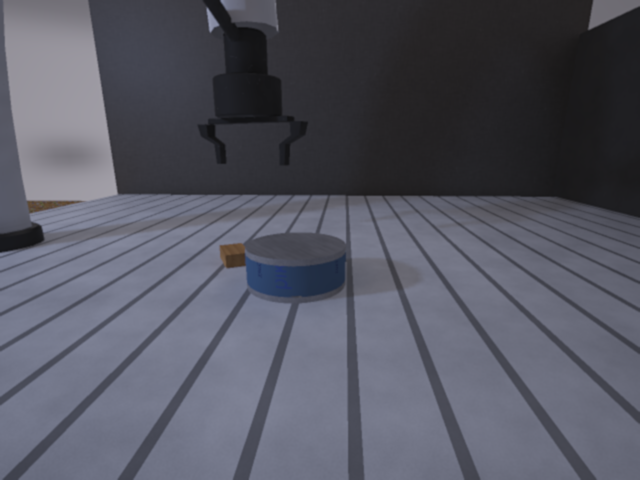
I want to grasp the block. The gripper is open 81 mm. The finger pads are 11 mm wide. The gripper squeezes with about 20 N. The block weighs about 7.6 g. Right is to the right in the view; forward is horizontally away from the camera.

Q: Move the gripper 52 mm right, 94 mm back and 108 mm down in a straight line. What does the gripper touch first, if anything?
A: The can
